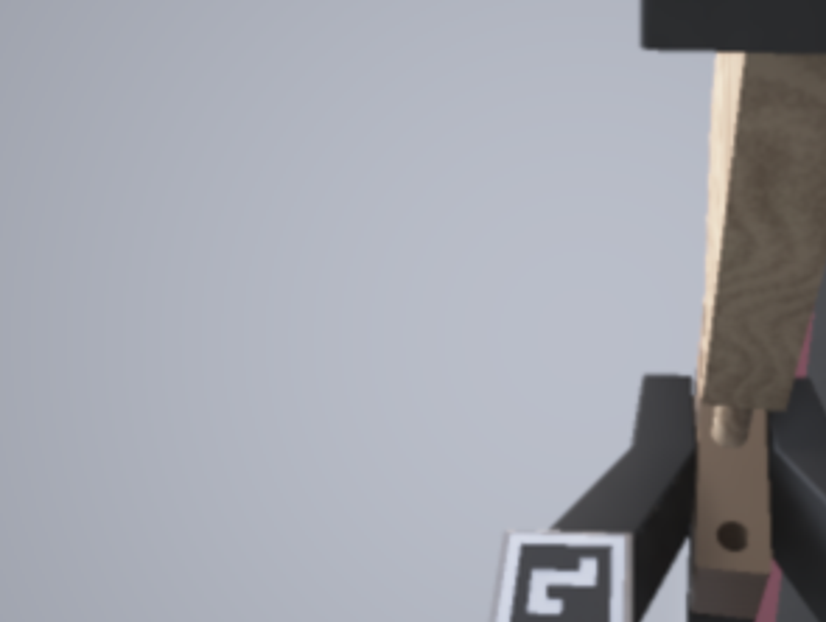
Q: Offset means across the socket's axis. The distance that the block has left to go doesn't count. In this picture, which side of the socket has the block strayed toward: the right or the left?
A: It has strayed toward the left.
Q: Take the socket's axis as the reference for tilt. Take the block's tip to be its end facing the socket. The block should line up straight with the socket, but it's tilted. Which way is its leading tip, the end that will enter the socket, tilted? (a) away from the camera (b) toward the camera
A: a
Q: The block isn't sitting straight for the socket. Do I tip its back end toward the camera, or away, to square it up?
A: Away
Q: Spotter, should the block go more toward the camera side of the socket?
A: Yes
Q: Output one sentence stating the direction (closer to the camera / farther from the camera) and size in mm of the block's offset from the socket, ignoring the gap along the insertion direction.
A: The block is 3 mm farther from the camera.
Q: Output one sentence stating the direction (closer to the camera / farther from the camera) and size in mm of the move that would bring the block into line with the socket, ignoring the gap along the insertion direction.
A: Move it 3 mm closer to the camera.
